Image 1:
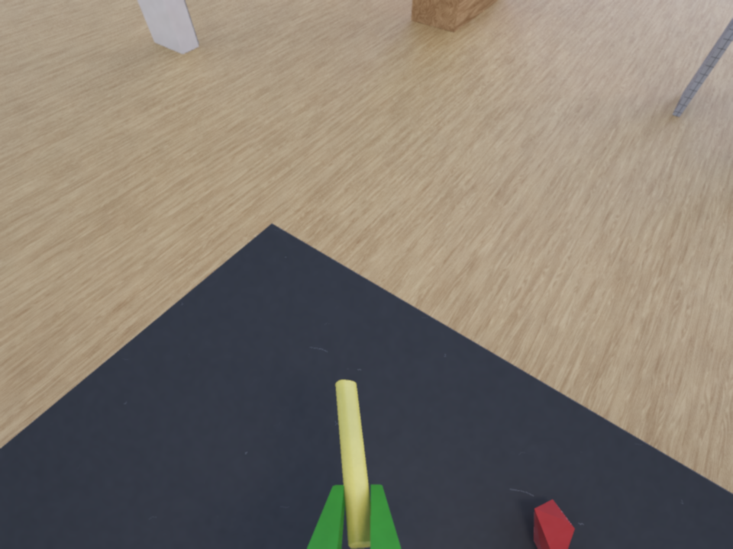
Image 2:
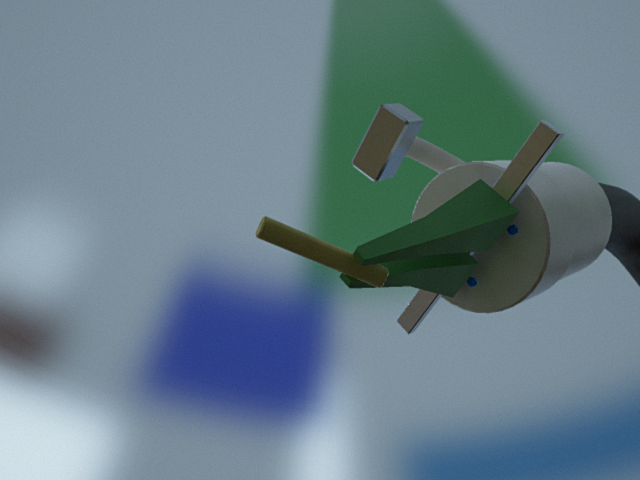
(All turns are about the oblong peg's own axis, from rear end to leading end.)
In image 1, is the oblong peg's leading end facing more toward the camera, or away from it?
Away
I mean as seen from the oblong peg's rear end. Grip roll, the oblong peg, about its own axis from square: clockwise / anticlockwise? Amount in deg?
Clockwise, 29.0 degrees
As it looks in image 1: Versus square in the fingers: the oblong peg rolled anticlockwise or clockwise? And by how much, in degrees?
Clockwise, 29.0 degrees
